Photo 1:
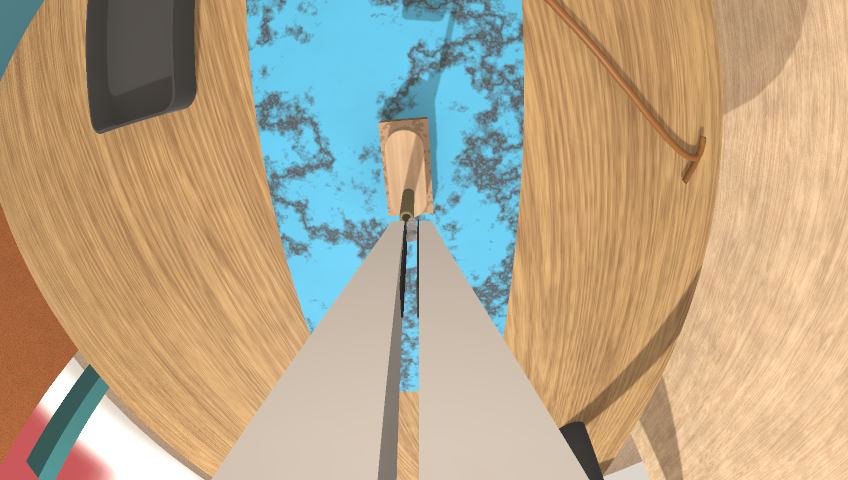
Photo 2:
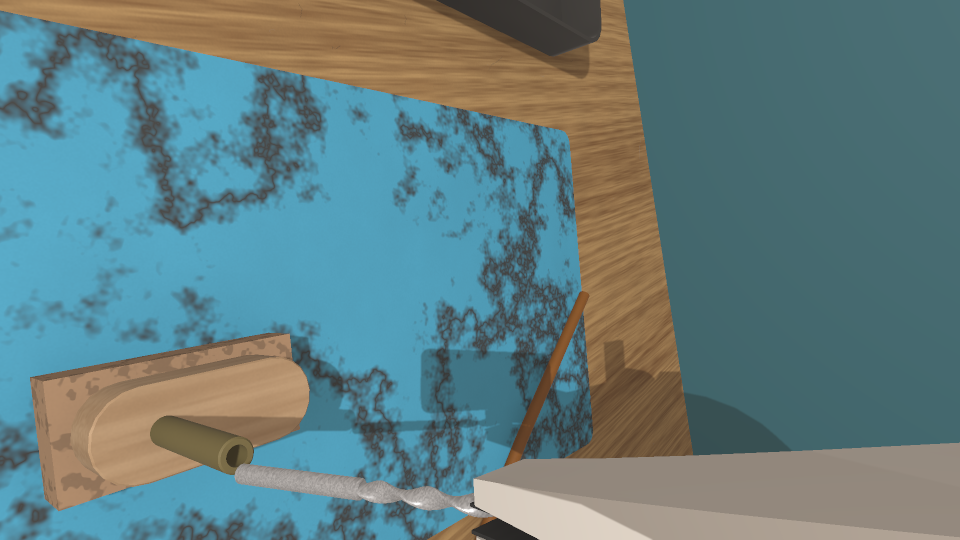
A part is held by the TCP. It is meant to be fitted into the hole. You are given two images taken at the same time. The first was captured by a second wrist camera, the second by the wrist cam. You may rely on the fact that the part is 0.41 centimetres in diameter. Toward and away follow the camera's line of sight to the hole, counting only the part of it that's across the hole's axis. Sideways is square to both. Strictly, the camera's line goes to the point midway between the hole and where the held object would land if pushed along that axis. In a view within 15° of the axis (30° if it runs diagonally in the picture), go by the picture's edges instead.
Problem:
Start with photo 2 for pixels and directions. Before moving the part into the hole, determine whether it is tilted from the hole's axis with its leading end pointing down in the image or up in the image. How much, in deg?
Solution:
Down, 9°
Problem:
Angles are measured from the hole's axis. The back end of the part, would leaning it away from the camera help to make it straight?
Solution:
No
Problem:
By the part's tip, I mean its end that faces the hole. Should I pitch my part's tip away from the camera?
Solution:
Yes.
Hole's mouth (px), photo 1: (406, 217)
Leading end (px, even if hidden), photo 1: (412, 220)
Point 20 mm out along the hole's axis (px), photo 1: (405, 234)
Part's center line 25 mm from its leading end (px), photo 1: (411, 225)
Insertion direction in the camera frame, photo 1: [0.00, -0.46, 0.89]
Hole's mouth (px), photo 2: (237, 455)
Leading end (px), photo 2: (240, 473)
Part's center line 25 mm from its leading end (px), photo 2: (339, 486)
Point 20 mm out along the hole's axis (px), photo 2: (285, 473)
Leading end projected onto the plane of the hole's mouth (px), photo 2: (234, 471)
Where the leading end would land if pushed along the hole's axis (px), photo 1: (412, 218)
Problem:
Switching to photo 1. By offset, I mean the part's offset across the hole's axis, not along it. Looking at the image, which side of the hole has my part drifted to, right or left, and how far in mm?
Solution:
Right, 3 mm
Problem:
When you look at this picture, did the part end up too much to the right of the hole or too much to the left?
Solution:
right
